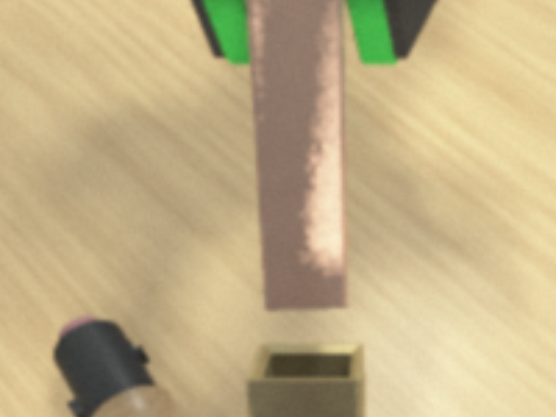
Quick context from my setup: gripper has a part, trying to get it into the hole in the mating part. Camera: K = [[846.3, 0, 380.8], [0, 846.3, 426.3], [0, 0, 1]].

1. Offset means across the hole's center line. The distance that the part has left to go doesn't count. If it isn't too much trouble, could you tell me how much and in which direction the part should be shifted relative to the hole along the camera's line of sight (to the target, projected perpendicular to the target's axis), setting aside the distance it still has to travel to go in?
2.7 mm toward the camera
